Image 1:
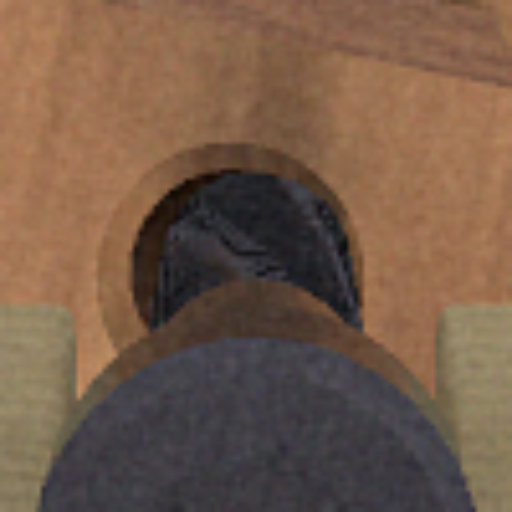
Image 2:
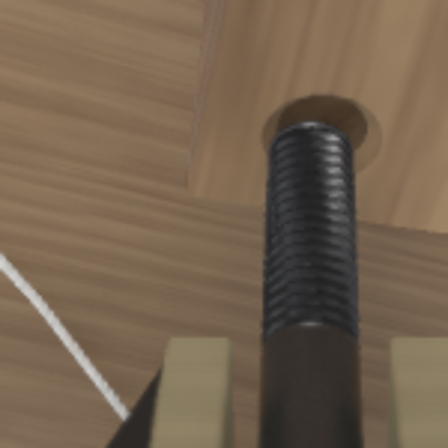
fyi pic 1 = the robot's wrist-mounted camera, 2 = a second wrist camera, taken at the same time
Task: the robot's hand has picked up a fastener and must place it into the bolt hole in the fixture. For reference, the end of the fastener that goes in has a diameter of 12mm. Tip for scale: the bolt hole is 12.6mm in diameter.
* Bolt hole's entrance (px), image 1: (230, 278)
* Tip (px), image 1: (255, 266)
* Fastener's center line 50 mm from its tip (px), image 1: (255, 487)
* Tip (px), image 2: (310, 149)
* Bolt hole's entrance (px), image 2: (322, 139)
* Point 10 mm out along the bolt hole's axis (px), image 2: (322, 193)
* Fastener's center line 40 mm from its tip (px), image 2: (310, 406)
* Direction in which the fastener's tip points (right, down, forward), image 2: [0.00, -0.59, 0.81]
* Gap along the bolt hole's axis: 1.1 mm
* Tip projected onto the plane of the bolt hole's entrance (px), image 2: (310, 144)
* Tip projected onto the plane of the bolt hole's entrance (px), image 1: (255, 263)
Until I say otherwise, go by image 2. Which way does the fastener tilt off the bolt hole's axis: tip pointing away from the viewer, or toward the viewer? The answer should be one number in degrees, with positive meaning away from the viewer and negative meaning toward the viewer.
0
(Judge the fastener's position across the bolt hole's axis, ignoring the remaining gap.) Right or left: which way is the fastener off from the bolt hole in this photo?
It's off to the left.
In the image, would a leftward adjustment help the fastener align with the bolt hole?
No
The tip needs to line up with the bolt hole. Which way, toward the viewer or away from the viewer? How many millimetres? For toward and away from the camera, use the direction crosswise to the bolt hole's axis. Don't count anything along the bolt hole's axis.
Toward, 0.9 mm
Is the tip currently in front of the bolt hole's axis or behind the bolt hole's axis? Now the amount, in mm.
Behind, 0.9 mm
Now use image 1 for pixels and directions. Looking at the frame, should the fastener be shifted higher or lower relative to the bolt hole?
Lower
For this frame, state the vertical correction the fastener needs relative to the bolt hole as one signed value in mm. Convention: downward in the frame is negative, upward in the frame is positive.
-1.0 mm
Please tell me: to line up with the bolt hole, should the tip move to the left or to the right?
Left
